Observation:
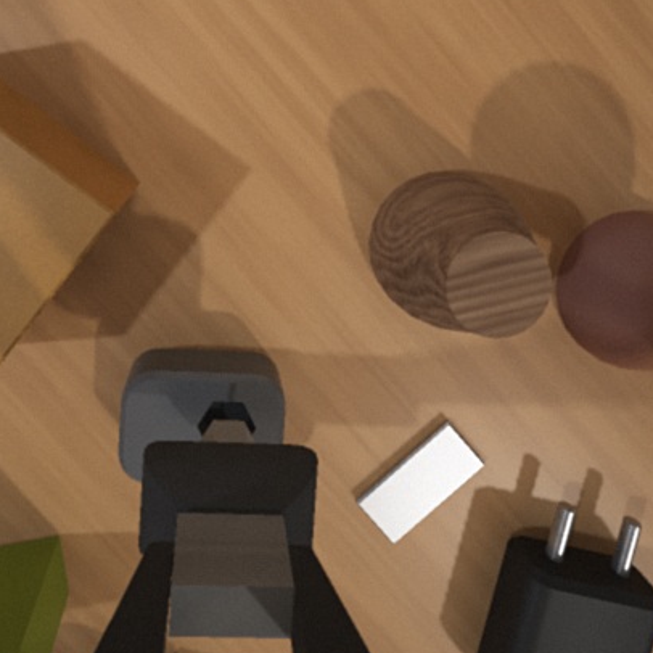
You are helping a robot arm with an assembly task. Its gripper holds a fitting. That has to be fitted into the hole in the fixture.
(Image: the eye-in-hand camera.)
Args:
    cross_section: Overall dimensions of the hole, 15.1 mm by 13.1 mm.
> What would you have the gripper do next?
It's lined up and straight, so slide it straight in.
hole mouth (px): x=226, y=427
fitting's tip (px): x=227, y=445
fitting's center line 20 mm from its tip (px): x=228, y=504
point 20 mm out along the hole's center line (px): x=228, y=479
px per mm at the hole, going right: 4.0
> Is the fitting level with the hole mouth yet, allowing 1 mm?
no
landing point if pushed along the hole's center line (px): x=226, y=427
